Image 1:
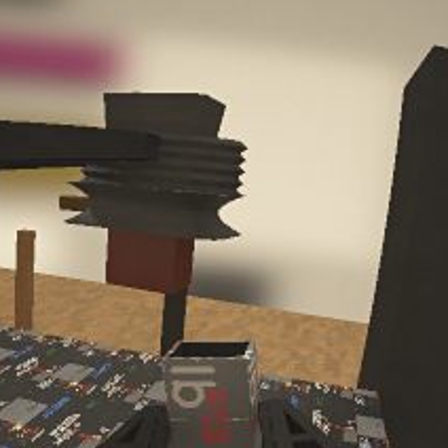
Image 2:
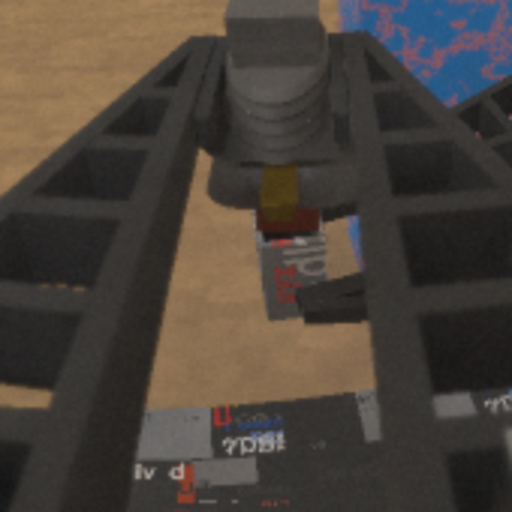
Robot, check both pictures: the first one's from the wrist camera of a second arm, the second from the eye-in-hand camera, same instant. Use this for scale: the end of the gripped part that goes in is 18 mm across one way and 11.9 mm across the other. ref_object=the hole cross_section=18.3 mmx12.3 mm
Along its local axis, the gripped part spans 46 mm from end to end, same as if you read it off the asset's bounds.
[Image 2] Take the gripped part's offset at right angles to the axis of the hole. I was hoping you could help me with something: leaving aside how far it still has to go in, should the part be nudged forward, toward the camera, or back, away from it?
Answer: back
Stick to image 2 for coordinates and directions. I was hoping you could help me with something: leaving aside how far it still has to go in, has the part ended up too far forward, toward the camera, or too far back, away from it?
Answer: forward
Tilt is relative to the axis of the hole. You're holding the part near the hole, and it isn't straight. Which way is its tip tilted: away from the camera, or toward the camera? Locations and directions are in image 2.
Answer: toward
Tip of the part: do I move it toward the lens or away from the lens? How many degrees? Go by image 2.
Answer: Away from the lens, 10°
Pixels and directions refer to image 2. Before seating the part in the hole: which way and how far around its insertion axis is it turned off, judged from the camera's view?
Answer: clockwise 8°
